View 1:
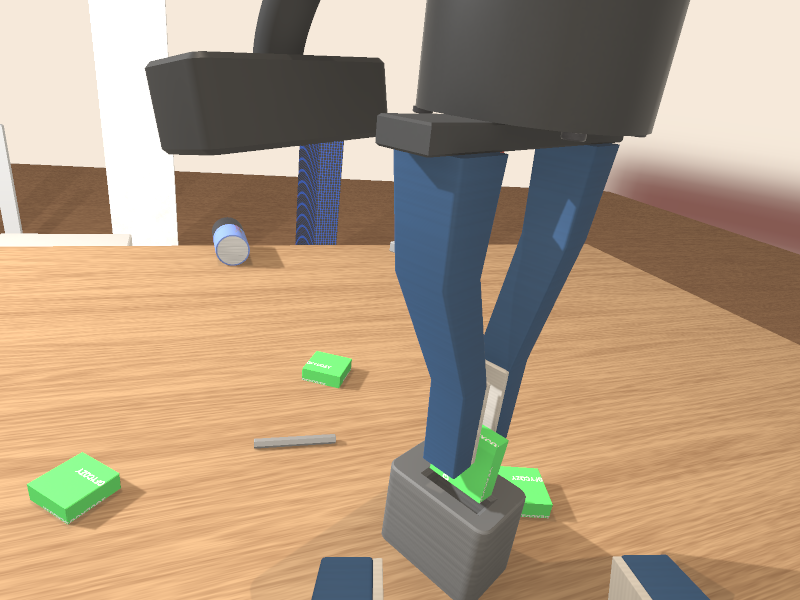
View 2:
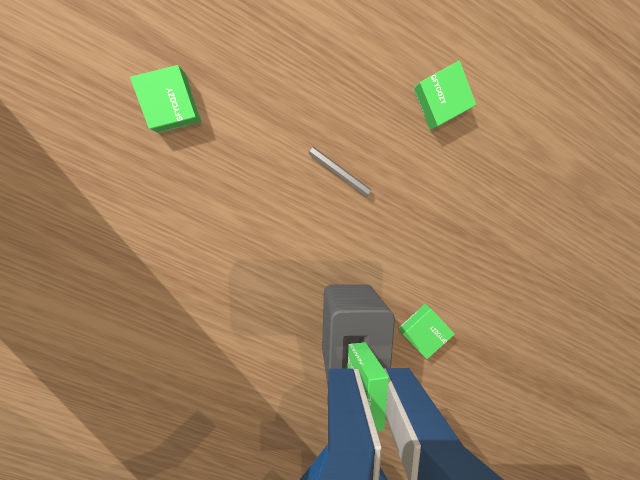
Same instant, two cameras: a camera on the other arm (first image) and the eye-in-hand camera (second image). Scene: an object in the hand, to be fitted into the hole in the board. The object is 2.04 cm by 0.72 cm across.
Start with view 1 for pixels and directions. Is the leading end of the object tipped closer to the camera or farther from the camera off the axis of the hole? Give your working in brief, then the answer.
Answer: If it were straight, the object would be seen about 49° from end-on
It's seen about 55° from end-on
Its rear end leans 55 - 49 = 6° farther from the camera, so its leading end points closer to the camera
So: Closer
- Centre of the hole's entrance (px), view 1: (458, 485)
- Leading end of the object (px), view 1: (459, 481)
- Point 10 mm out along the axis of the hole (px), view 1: (463, 461)
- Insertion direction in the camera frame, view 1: [-0.12, 0.91, 0.39]
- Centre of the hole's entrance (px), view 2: (355, 362)
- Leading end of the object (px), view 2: (355, 365)
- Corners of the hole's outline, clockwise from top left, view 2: (346, 339), (365, 338), (362, 384), (344, 384)
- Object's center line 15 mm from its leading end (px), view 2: (369, 392)
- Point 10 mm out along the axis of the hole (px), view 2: (360, 378)
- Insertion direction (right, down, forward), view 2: [-0.08, -0.17, 0.98]
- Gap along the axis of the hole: 1.8 mm
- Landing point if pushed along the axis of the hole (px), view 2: (354, 362)
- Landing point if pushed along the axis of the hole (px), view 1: (458, 486)
